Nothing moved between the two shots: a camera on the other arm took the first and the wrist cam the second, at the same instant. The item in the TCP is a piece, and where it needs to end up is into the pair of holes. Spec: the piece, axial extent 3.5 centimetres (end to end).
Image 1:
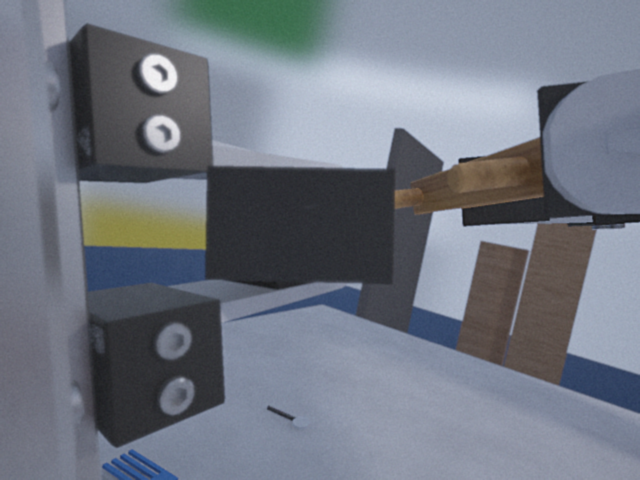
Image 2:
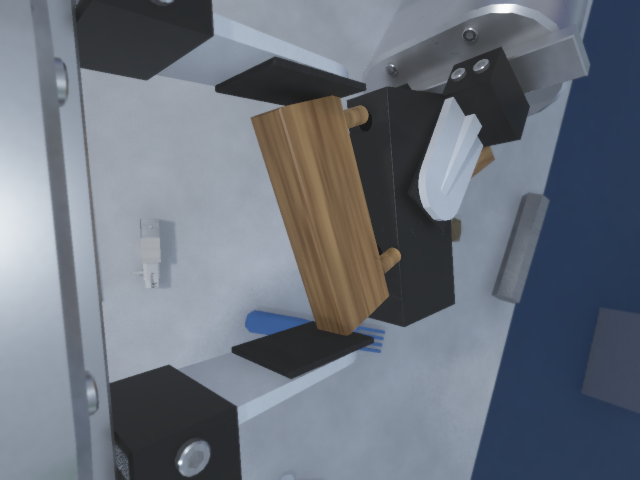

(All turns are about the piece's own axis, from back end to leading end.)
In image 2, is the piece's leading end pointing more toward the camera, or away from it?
away
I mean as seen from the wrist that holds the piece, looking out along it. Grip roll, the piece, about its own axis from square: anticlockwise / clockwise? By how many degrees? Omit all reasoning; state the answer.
2 degrees anticlockwise
